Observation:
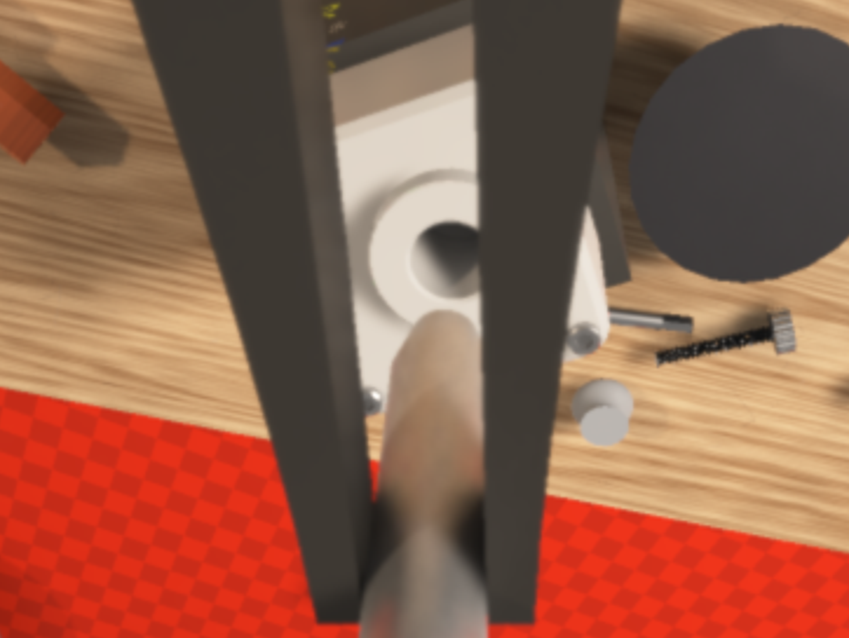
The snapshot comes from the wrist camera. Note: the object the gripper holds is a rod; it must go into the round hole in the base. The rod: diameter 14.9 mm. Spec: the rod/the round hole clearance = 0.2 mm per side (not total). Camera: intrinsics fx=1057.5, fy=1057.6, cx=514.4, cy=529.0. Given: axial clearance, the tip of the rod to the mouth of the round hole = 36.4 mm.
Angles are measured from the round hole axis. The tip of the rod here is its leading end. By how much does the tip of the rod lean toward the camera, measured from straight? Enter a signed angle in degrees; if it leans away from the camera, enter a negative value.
10.1°
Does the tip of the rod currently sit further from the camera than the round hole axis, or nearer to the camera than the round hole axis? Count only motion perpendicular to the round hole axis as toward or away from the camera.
Nearer
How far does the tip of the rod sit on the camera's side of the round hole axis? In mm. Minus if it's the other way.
+7
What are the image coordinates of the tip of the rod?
[445, 334]
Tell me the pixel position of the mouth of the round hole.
[452, 263]
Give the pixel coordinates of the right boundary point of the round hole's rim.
[494, 268]
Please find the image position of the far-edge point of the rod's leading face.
[442, 358]
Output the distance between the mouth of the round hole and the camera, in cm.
19.6 cm
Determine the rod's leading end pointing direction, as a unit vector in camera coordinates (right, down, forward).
[0.01, -0.78, 0.63]
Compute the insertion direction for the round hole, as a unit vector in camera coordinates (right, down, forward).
[0.00, -0.65, 0.76]
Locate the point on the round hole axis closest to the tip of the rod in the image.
[441, 373]
